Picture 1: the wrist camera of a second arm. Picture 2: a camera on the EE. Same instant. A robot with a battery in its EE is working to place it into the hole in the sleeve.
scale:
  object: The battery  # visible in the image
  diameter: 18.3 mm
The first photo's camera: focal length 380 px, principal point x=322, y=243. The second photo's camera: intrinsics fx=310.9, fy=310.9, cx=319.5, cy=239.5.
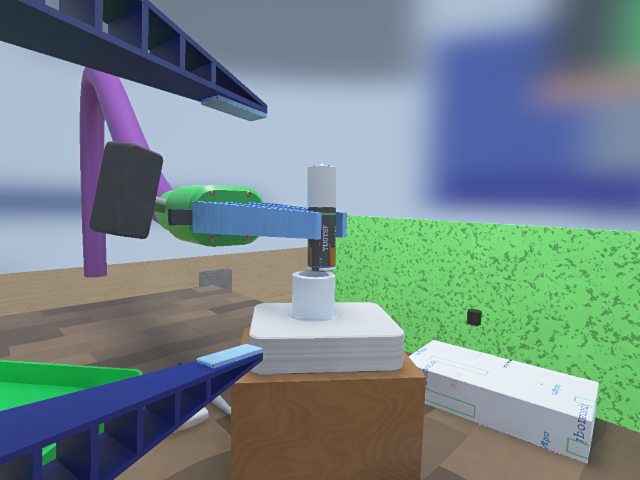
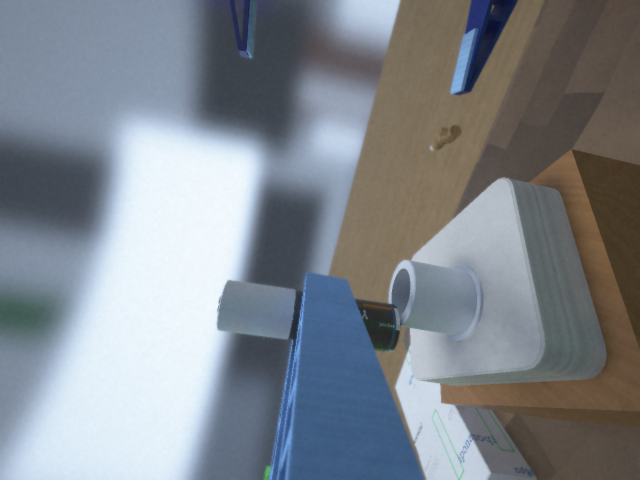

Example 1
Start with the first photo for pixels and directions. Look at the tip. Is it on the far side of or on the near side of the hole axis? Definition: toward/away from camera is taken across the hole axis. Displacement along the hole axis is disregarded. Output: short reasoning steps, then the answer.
The first photo: tip at x=321, y=268, hole at x=313, y=274
The second photo: tip at x=391, y=327, hole at x=400, y=292
Let g be the gap along the axis, d the offset away from the first photo's camera, and s the offset to the right in the first photo
s ≈ 4.7 mm
In the first photo it looks 3.5 mm out along the axis: 0.98 g + 0.19 d = 3.5
In the second photo it looks 14.3 mm across the axis (down is positive): 0.97 d + 0.25 s = 14.3
Solving: g = 0.9 mm, d = 13.5 mm
=> Far side
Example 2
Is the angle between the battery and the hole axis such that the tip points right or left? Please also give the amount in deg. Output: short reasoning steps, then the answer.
Tip at x=321, y=268
50 mm back along its center line: x=321, y=190
If it were straight, that would be at x=323, y=190
The difference has a component of 1.8 px left
At about 1.58 px/mm, that's 1.8 / 1.58 = 1.1 mm
Its back end leans asin(1.1 / 50) = 1° that way, so its tip points right
=> 1° right
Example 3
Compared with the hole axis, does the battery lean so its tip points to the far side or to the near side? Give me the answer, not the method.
Near side
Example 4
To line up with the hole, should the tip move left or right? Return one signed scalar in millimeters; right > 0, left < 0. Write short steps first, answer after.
Tip at x=321, y=268, hole at x=313, y=274
Gap along the axis ≈ 1.0 mm
Pushed straight in, it lands at x=321, y=270
Its miss has a component of 7.5 px right
Scale that way ≈ 1.59 px/mm
Offset = 7.5 / 1.59 = 4.7 mm
=> -4.7
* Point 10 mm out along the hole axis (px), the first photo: x=314, y=258
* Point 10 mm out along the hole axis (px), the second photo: x=375, y=287
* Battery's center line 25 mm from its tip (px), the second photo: x=329, y=319
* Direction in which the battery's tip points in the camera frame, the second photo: [0.98, 0.17, 0.13]
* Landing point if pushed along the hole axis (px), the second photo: x=393, y=328
